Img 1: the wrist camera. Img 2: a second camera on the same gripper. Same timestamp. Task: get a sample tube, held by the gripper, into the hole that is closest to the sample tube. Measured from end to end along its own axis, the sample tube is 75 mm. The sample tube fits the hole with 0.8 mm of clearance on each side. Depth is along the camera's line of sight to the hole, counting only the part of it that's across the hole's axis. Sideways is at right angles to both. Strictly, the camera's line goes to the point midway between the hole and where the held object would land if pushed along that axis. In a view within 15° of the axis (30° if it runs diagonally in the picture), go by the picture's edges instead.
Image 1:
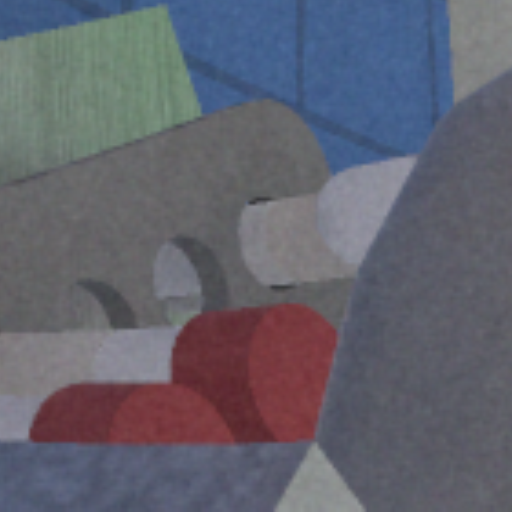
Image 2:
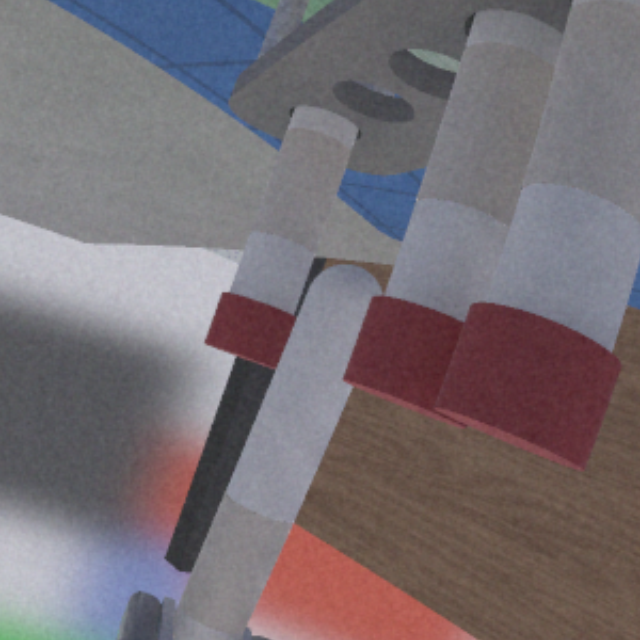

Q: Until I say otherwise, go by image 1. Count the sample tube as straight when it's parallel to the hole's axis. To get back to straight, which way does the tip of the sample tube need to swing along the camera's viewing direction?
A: Away from the camera
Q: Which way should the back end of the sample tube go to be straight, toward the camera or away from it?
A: Toward the camera, by 4.7°.
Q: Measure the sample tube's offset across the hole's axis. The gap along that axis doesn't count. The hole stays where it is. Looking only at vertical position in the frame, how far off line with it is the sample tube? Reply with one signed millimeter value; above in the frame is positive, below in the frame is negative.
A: +5 mm
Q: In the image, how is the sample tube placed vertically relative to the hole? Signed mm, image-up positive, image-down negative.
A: +5 mm
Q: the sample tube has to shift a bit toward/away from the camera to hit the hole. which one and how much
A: away, 3 mm
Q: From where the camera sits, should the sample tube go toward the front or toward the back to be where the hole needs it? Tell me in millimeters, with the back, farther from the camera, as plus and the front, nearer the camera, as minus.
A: +3 mm
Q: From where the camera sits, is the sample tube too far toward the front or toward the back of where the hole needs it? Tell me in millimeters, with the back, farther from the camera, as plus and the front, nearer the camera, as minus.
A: -3 mm
